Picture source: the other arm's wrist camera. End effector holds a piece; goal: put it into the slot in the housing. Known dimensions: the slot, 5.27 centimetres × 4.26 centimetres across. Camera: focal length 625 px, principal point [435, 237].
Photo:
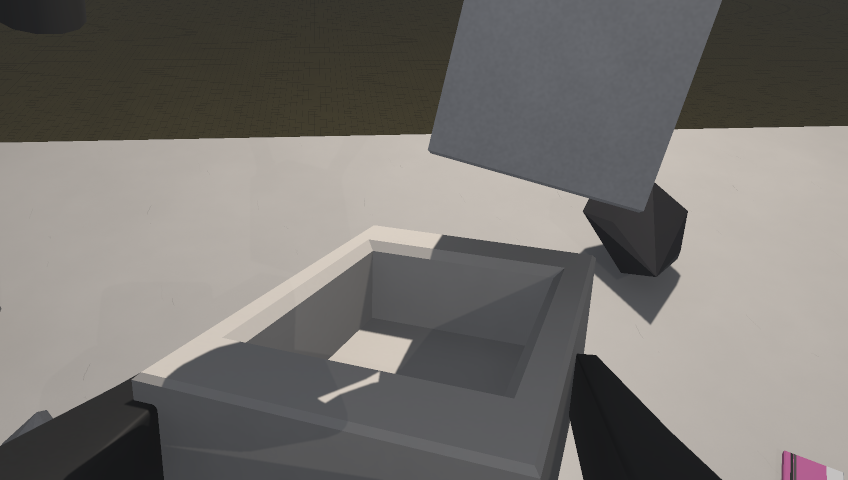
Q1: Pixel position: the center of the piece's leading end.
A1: [538, 159]

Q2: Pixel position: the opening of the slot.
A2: [421, 297]

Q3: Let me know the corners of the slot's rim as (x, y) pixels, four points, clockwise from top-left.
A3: [240, 334], [373, 242], [554, 269], [503, 388]

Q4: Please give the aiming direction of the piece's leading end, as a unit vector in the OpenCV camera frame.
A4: [-0.24, 0.92, 0.32]

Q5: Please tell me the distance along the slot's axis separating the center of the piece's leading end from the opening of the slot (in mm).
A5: 22.7 mm

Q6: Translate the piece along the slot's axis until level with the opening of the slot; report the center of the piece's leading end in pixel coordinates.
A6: [528, 259]

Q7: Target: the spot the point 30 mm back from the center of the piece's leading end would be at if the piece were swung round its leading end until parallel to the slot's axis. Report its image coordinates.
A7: [551, 11]

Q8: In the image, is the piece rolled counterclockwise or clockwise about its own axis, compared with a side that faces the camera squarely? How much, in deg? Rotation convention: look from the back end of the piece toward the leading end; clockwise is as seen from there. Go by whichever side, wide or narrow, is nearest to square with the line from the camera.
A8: counterclockwise, 1°

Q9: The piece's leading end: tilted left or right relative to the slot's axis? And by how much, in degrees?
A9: left, 11°

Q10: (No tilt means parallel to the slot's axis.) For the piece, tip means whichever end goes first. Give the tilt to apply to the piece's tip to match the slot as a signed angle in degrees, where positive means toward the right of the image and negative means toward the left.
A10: +11°

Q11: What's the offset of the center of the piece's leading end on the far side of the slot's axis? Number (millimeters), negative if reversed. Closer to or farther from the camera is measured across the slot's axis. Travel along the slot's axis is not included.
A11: 26.2

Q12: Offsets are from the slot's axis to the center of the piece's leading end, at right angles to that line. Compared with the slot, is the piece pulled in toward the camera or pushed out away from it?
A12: Pushed out

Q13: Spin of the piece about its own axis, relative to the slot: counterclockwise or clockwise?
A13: counterclockwise

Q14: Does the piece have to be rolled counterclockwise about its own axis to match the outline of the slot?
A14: no

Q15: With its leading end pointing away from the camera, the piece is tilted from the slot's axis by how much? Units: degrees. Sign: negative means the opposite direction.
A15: 1

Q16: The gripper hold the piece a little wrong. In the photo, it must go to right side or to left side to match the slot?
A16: Left side

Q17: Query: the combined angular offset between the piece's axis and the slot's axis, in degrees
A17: 11°
